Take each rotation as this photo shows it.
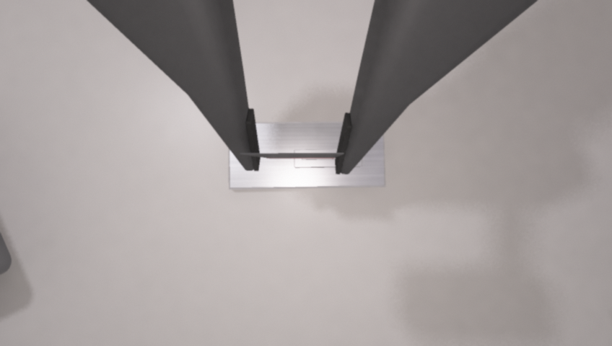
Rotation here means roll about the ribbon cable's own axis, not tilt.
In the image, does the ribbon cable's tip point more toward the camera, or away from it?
away

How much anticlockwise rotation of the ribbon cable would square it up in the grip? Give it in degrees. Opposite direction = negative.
-2
